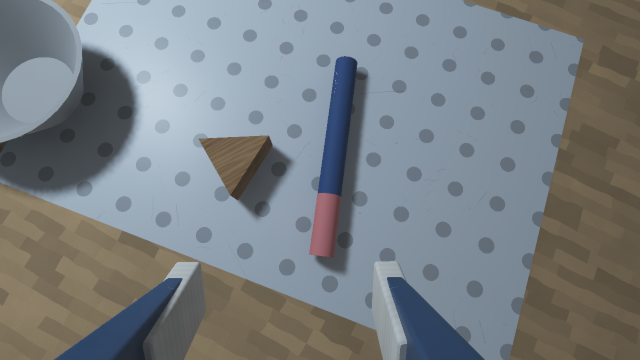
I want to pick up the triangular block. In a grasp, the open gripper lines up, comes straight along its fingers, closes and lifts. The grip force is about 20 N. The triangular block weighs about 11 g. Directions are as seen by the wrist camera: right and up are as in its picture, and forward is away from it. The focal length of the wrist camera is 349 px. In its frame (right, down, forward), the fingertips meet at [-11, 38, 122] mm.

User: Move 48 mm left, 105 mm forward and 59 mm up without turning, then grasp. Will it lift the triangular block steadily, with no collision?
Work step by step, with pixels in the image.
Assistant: Open fingertips: [184, 146] and [275, 146]
Their height above the table: 22 mm
Way in: clear.
The fingers overlap it by 5 mm from their tips.
They meet a corner or a slope.
That's too steep for friction to hold.
Answer: No
